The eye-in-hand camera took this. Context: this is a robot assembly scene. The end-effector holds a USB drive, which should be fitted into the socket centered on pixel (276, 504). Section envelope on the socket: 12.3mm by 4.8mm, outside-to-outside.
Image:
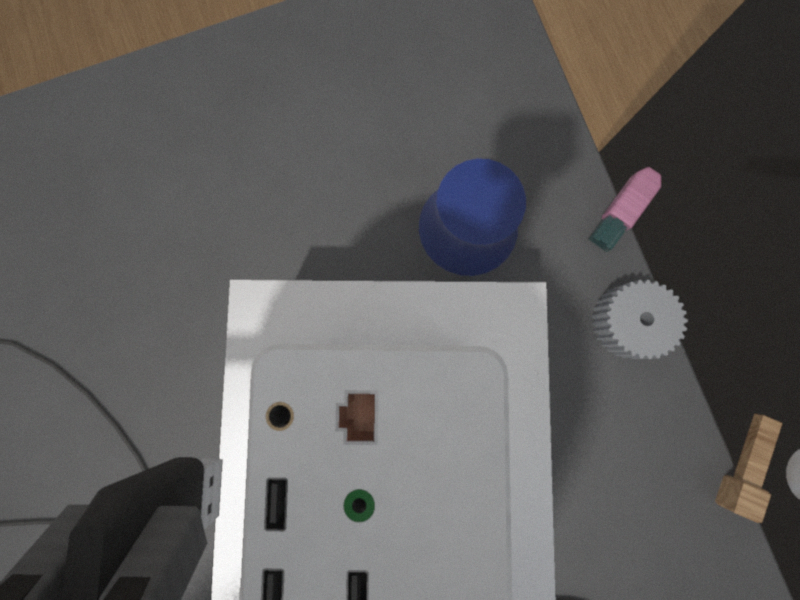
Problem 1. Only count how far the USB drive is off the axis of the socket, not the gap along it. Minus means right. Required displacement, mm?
-8.5 mm
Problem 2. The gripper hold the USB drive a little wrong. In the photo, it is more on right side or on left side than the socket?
Left side
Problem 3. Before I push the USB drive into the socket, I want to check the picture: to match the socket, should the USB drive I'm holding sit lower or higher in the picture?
lower
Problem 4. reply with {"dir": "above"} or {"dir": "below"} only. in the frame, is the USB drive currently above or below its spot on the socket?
{"dir": "above"}
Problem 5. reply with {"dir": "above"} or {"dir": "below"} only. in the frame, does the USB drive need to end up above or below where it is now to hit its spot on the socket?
{"dir": "below"}
